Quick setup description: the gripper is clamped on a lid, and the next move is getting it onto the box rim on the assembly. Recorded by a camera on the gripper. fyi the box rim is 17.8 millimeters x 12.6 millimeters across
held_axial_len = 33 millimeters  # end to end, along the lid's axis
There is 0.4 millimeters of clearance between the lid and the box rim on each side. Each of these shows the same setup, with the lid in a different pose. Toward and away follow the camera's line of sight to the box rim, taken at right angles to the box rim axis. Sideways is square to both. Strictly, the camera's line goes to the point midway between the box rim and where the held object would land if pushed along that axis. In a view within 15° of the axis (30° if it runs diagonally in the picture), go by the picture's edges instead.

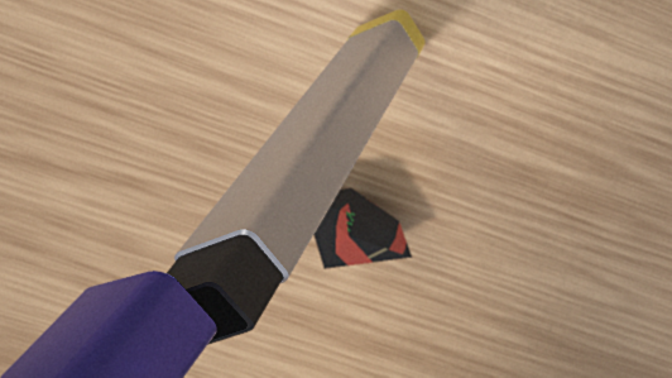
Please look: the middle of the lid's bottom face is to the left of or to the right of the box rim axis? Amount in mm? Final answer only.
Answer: Left, 6.9 mm
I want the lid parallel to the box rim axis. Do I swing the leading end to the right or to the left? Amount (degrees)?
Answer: Left, 3 degrees
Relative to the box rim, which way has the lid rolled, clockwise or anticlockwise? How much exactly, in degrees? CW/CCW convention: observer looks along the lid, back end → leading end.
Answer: Clockwise, 1 degree
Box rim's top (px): (196, 317)

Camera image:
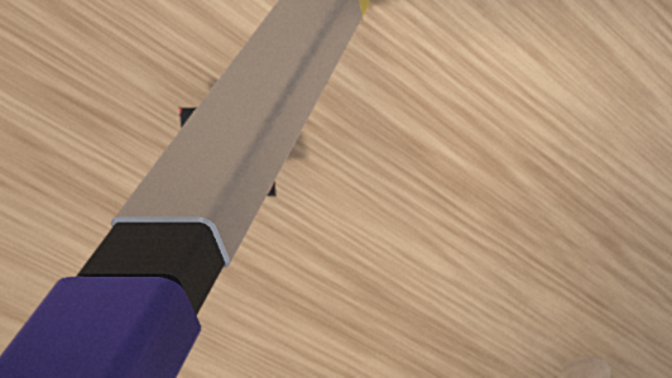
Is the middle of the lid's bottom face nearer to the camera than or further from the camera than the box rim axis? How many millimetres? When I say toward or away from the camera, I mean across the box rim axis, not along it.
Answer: 0.0 mm
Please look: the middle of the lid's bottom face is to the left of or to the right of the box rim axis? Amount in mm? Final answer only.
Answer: 0.0 mm
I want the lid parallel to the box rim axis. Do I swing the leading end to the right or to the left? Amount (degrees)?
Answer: 0 degrees
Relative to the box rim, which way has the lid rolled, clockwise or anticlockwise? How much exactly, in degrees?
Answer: 0 degrees
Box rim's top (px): (136, 298)

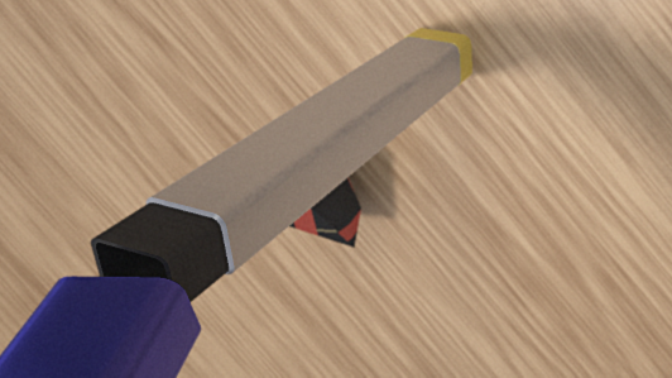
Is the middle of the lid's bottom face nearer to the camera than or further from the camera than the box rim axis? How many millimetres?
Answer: Nearer, 1.6 mm
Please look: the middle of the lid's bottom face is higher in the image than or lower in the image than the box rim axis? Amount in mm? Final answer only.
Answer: Lower, 3.9 mm
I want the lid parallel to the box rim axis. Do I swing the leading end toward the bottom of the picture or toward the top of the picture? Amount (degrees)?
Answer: Down, 20 degrees
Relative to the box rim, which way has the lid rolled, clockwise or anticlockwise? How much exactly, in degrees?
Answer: Clockwise, 1 degree
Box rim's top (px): (134, 276)

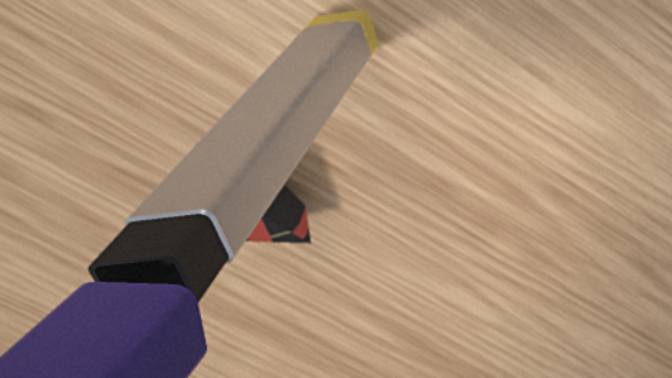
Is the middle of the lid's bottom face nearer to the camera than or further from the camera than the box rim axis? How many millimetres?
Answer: Nearer, 4.3 mm
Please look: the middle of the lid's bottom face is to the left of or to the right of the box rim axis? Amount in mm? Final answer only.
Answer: Right, 3.7 mm
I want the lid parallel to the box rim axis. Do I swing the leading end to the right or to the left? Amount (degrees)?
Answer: Left, 6 degrees
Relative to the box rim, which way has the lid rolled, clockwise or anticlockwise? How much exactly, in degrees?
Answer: Clockwise, 9 degrees
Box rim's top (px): (143, 285)
